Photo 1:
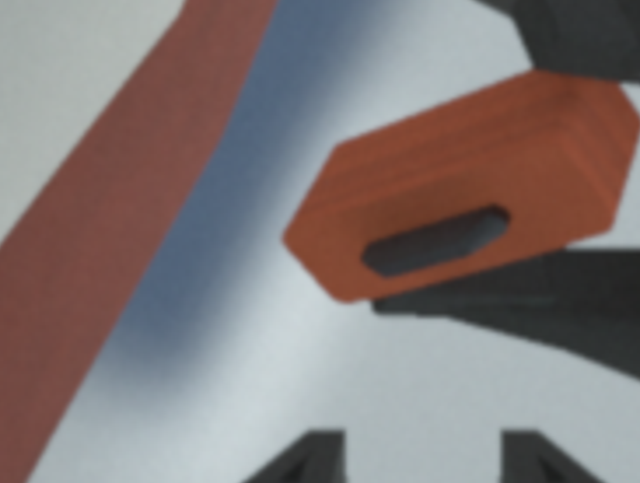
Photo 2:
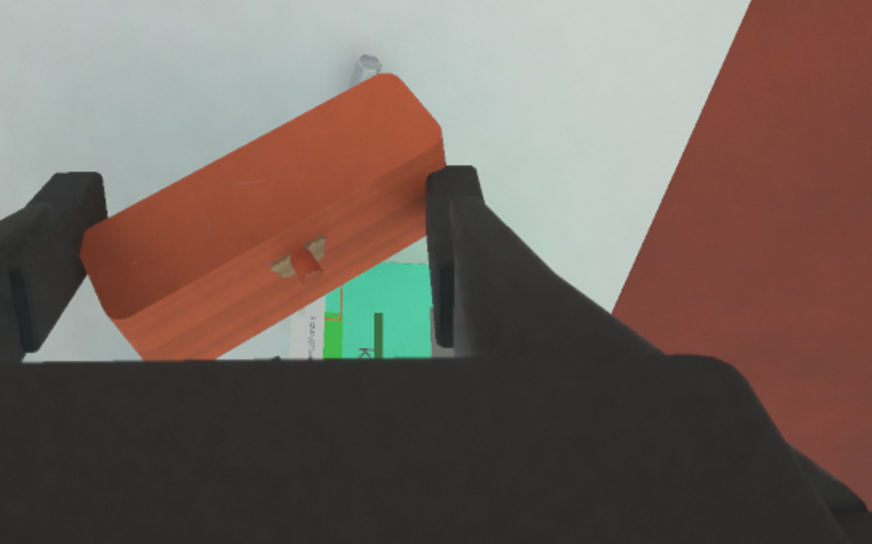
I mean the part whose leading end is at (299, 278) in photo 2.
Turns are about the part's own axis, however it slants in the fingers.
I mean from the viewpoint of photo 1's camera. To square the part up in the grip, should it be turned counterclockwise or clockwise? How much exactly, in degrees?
30° counterclockwise
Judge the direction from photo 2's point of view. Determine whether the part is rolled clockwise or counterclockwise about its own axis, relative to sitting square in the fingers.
counterclockwise
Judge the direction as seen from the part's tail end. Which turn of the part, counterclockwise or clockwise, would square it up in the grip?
clockwise
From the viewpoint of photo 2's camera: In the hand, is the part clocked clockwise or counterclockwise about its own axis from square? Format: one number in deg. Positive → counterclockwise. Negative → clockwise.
30
